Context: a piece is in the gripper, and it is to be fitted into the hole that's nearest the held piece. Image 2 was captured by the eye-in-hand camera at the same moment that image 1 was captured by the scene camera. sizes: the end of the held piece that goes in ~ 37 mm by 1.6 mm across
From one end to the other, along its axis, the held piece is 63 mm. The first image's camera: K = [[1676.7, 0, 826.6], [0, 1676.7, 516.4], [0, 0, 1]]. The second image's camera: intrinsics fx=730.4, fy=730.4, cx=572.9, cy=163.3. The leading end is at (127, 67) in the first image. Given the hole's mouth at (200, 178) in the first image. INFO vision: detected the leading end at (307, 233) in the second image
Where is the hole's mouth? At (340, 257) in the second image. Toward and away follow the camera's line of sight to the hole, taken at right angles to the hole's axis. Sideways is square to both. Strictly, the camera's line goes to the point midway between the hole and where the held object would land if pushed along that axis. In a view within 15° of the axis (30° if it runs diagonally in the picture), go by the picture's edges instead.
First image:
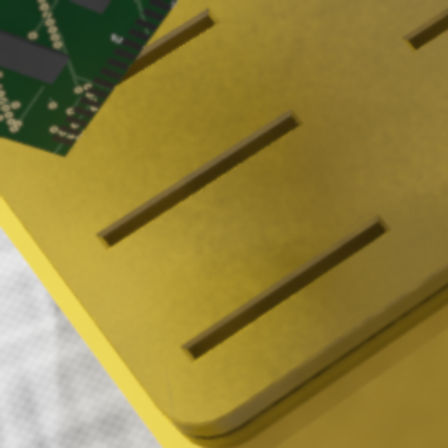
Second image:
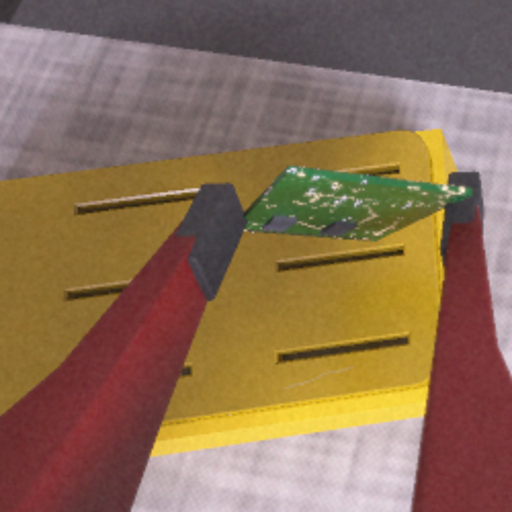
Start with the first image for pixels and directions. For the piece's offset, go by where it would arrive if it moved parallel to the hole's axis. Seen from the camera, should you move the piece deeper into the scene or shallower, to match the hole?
Shallower
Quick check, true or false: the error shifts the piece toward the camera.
False
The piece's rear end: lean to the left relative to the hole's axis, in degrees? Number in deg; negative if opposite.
+32
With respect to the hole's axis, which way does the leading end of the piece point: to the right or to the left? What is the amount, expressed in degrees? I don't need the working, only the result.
right, 32°
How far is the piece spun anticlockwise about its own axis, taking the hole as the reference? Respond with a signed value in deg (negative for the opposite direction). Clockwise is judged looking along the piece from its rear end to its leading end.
-5
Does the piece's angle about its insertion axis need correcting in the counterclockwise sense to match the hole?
Yes.
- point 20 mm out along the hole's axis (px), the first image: (156, 112)
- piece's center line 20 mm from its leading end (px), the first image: (7, 22)
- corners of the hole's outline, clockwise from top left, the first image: (100, 235), (290, 113), (298, 123), (108, 245)
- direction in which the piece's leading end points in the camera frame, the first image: [0.51, 0.09, 0.85]
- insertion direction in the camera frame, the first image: [0.00, 0.34, 0.94]
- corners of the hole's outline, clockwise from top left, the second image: (277, 262), (403, 245), (403, 253), (277, 270)
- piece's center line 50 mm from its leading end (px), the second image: (366, 194)
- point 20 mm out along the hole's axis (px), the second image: (319, 238)
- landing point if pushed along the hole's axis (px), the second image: (340, 262)
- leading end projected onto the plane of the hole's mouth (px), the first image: (196, 172)
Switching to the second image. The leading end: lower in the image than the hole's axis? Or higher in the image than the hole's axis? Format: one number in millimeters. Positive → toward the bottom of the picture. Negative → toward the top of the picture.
+2
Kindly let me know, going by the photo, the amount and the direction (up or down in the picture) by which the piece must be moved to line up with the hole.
Up, 2 mm
